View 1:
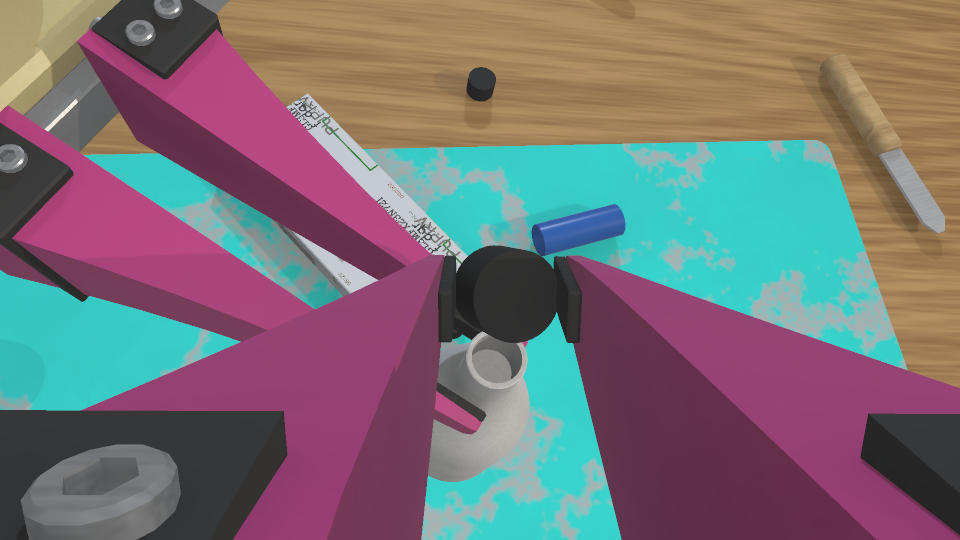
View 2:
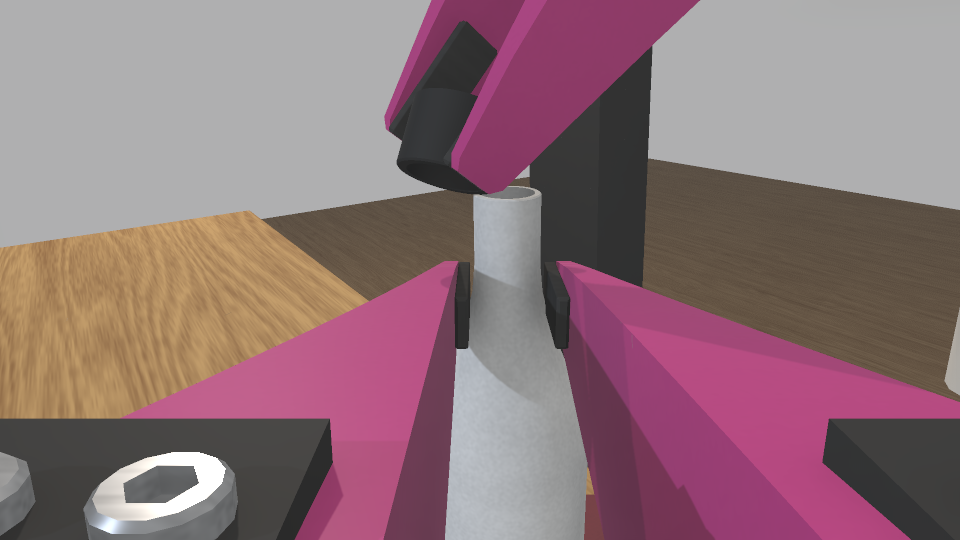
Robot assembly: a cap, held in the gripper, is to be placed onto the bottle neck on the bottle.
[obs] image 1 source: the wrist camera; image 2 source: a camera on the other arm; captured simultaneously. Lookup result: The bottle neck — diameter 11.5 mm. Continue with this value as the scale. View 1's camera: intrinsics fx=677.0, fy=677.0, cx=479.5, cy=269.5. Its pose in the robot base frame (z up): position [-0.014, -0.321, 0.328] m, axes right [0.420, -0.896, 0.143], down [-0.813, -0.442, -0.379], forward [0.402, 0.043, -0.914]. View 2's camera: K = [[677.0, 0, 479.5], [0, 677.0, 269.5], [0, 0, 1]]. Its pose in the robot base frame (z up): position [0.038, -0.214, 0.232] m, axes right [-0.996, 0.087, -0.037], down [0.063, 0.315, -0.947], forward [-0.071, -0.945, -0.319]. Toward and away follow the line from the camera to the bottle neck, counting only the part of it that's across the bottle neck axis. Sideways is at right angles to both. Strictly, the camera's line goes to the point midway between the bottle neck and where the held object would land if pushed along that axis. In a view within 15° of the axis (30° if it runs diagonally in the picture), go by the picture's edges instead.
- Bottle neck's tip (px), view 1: x=497, y=358
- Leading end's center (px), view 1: x=493, y=288
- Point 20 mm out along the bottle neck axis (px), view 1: x=515, y=327
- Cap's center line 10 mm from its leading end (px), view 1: x=514, y=295
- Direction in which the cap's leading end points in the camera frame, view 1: [-0.34, -0.10, 0.93]
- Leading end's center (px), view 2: x=445, y=178
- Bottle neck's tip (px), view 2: x=507, y=192
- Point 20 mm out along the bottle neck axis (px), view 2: x=507, y=69
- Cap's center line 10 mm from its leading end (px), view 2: x=461, y=118
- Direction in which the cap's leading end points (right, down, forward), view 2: [-0.25, 0.96, -0.12]
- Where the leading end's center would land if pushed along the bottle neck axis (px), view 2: x=446, y=203
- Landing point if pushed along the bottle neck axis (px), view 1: x=490, y=295
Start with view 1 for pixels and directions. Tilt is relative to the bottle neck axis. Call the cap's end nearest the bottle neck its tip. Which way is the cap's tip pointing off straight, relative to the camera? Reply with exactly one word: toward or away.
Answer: away
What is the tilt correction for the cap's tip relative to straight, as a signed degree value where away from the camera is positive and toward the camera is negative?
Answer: -18°
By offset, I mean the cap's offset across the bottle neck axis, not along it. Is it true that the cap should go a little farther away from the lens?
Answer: No
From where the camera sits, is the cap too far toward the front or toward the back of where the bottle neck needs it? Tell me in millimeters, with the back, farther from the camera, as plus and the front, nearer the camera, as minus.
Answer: +11 mm
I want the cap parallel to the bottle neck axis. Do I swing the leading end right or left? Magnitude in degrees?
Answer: Right, 24°
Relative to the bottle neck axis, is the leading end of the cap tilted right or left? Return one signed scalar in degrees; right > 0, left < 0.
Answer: -24
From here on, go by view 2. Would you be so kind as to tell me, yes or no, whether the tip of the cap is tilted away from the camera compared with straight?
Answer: No
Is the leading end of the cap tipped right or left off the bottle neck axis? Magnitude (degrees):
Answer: Left, 15°
